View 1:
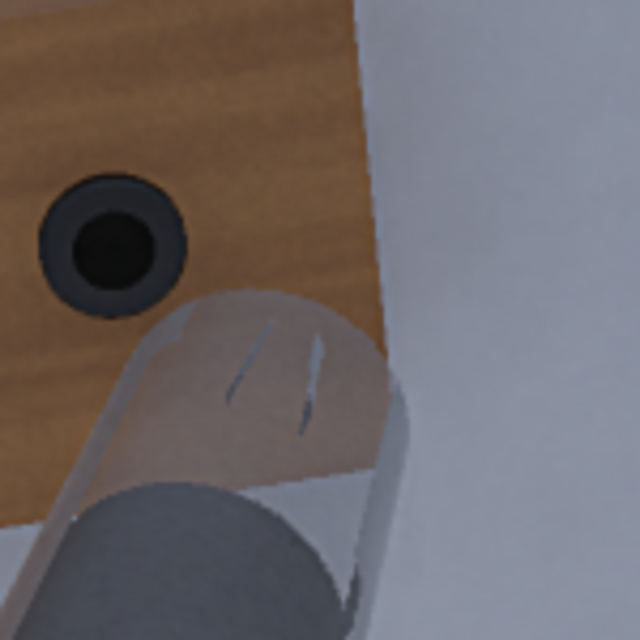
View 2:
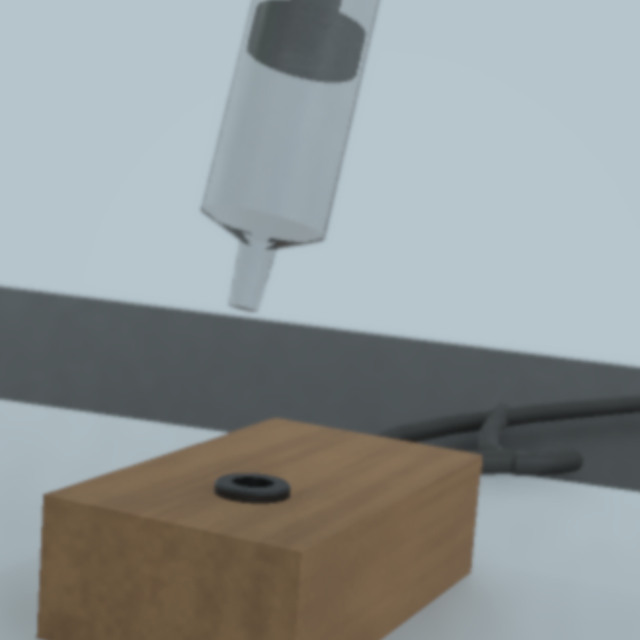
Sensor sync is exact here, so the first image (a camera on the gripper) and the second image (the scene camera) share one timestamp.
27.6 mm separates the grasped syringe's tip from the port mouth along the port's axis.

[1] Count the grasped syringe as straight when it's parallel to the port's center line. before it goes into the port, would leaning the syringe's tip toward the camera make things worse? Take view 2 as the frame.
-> yes
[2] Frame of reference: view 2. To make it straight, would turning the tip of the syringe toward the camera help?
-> No
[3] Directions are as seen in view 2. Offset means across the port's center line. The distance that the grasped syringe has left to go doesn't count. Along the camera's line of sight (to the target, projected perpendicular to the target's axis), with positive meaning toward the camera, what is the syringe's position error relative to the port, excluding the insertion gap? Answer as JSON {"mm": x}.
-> {"mm": 9.0}
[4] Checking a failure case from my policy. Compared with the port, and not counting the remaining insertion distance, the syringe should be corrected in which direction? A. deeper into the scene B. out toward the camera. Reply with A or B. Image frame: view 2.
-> A
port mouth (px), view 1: [114, 251]
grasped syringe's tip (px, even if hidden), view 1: [289, 347]
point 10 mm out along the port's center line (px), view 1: [126, 297]
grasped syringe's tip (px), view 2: [243, 308]
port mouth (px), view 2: [253, 482]
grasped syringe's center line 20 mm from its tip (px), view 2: [275, 173]
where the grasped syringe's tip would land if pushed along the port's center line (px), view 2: [230, 496]
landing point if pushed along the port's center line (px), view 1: [231, 214]
